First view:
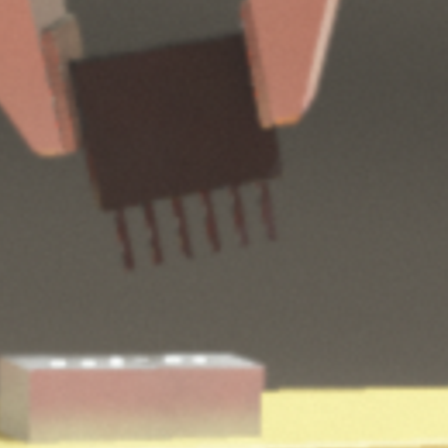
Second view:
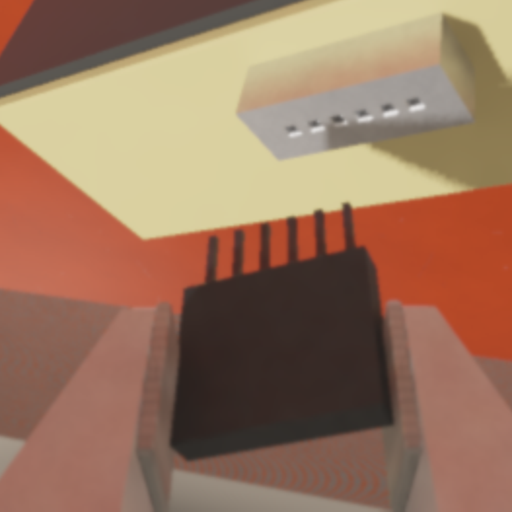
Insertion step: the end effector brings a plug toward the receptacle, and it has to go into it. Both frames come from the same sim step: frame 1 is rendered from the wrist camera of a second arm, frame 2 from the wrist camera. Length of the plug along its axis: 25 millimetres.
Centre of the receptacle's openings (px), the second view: (349, 118)

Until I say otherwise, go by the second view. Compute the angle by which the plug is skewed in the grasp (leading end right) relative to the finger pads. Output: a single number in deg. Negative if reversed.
0

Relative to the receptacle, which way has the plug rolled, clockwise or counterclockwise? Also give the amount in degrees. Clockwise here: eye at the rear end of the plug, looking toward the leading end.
Clockwise, 9°
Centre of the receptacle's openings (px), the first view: (132, 361)
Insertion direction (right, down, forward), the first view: [-0.06, 0.98, 0.18]

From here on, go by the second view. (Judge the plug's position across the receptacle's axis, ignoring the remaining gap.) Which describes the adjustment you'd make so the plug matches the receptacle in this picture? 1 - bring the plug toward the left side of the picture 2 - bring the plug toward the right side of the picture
2

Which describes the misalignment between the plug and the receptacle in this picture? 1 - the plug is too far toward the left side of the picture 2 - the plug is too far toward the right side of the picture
1
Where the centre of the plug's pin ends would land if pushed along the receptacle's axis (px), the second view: (296, 139)
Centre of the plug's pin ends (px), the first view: (202, 254)

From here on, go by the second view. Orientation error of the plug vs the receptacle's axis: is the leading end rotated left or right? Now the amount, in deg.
Left, 10°
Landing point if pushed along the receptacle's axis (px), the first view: (199, 358)

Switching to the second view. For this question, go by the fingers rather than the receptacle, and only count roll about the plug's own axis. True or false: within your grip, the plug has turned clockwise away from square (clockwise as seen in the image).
False
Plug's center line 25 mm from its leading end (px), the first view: (162, 45)
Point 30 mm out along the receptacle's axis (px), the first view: (138, 103)
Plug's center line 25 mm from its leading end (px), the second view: (279, 435)
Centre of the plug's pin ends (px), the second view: (278, 221)

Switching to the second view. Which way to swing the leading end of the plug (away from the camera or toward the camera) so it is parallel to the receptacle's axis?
Toward

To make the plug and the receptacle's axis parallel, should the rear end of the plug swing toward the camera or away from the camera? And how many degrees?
Away, 9°
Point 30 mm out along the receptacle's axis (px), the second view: (313, 357)

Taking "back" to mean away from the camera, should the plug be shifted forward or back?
forward
